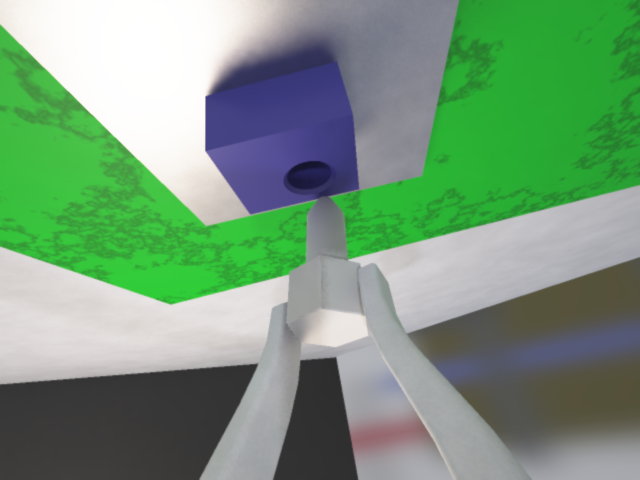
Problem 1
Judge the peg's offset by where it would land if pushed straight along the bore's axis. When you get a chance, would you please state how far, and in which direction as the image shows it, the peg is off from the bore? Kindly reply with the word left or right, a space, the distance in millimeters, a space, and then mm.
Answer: right 4.9 mm
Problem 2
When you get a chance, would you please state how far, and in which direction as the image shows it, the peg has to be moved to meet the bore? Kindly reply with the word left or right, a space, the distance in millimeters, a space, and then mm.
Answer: left 4.9 mm
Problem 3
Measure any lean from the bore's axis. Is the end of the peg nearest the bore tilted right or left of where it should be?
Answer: right
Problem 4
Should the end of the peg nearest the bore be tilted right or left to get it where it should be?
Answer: left
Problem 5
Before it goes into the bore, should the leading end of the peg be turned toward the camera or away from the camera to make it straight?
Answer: toward
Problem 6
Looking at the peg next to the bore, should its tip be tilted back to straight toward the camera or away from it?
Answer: Its tip should be tilted back toward the camera.
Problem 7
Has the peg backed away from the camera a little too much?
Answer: Yes
